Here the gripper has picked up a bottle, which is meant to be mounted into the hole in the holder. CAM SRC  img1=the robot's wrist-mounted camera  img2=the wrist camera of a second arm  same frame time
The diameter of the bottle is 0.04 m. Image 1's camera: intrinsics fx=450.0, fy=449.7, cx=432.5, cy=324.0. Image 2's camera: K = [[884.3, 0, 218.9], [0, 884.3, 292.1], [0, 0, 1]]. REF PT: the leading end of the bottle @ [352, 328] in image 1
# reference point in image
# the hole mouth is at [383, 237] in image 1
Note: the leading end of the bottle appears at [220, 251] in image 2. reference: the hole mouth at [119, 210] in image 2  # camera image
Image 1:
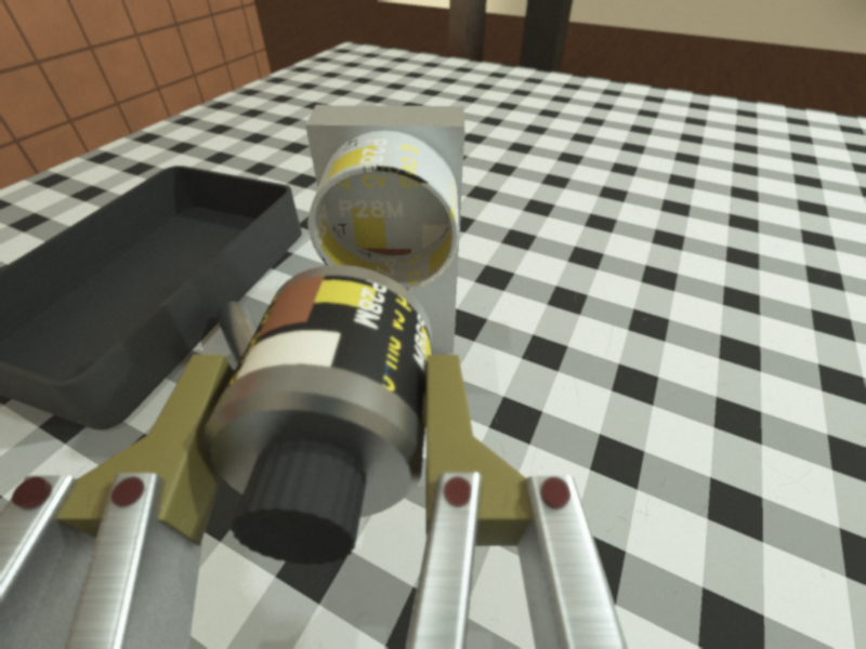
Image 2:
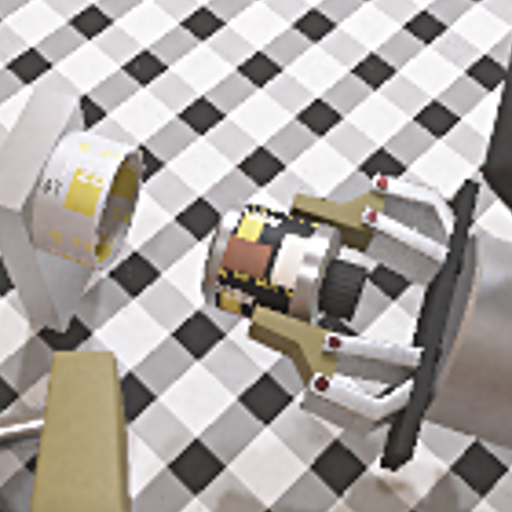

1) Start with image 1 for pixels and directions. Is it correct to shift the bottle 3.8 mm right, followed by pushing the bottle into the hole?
No. Swing the bottle's back end 2.5 degrees right and 4.5 degrees farther from the camera, pivoting on its leading end. Then make that move, and guide it straight in.
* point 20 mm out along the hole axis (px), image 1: [376, 277]
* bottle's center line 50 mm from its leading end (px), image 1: [297, 525]
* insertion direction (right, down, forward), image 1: [0.02, -0.71, 0.70]
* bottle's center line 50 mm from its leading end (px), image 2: [353, 293]
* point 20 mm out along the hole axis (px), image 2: [170, 226]
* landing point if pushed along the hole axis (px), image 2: [115, 217]
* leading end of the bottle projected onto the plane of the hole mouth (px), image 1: [371, 234]

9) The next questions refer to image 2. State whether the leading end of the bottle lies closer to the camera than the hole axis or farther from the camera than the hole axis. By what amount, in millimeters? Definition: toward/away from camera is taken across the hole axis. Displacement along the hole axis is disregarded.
closer, 2.4 mm

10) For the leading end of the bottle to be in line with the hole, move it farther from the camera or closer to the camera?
farther

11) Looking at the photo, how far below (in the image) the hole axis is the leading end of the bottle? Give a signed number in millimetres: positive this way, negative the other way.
3.0

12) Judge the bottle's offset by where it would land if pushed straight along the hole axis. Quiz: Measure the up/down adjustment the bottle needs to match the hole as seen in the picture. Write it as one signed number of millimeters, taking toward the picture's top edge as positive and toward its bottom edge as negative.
+3.0 mm
